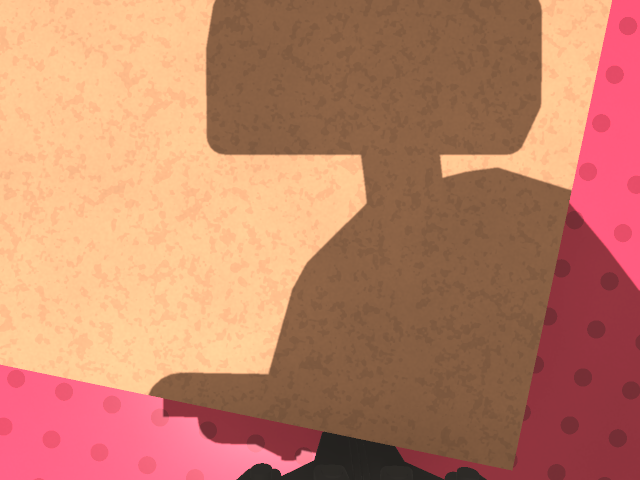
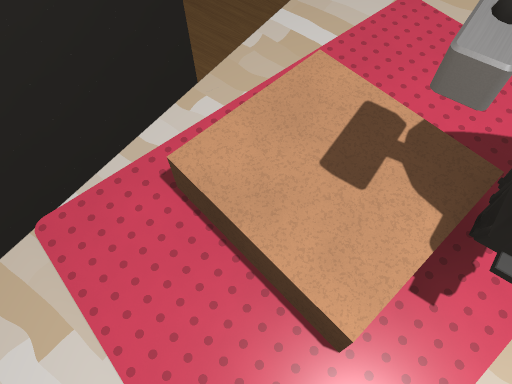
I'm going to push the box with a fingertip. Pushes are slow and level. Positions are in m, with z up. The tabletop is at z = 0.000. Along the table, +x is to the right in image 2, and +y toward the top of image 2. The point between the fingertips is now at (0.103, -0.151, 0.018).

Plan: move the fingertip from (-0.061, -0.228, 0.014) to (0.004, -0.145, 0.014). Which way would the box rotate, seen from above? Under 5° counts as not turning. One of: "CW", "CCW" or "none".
CCW
